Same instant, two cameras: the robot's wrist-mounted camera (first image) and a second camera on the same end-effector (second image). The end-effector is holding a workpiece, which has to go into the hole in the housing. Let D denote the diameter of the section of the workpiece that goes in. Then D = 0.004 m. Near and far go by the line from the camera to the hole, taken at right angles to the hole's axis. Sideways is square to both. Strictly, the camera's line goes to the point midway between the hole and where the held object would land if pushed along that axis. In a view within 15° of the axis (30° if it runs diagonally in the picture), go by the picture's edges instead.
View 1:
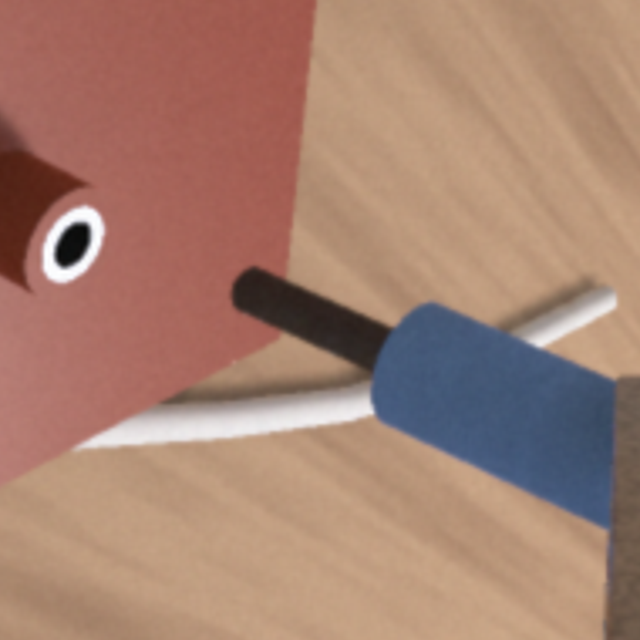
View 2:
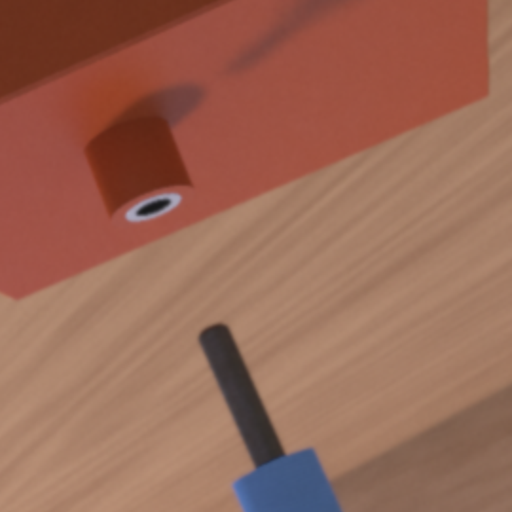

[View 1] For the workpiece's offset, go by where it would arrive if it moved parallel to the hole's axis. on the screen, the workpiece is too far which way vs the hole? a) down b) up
b
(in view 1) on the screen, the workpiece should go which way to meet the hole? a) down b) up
a
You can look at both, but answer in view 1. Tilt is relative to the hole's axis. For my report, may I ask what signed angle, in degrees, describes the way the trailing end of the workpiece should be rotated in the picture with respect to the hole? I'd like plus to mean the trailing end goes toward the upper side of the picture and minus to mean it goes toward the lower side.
-2°
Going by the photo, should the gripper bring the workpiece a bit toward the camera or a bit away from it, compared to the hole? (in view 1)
A bit toward the camera, 3.9 mm.
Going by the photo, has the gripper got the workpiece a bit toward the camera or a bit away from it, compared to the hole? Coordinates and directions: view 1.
A bit away from the camera, 3.9 mm.
